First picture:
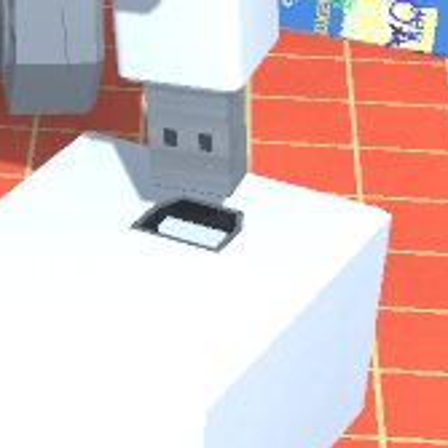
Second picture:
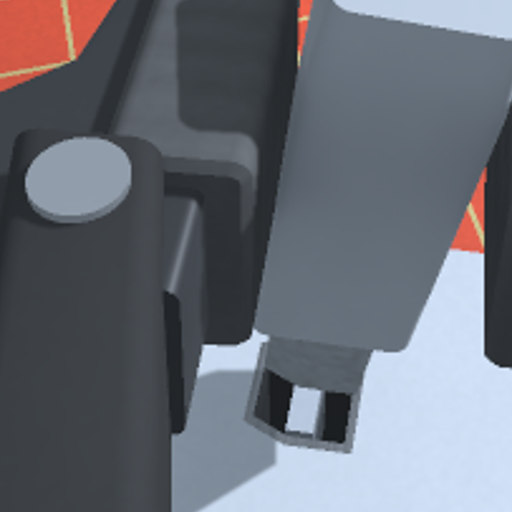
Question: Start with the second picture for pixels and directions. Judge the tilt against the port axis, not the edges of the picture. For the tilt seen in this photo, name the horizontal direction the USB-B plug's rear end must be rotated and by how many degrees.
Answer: Left, 7°
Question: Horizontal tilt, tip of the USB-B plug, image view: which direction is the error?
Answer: Left
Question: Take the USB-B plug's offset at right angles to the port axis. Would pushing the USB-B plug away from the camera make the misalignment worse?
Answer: Yes
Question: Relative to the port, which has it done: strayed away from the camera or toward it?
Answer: away
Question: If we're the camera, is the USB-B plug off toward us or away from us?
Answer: away from us
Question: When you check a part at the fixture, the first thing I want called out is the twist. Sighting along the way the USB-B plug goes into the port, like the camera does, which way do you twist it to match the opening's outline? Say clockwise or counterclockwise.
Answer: clockwise
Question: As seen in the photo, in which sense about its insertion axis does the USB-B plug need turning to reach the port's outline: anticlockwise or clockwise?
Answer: clockwise
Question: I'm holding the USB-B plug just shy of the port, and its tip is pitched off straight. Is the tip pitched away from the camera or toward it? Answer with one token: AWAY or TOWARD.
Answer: AWAY
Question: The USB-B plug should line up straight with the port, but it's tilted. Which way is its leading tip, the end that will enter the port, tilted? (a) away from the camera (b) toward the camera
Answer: a
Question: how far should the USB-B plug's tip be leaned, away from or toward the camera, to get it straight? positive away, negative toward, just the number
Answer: -6°
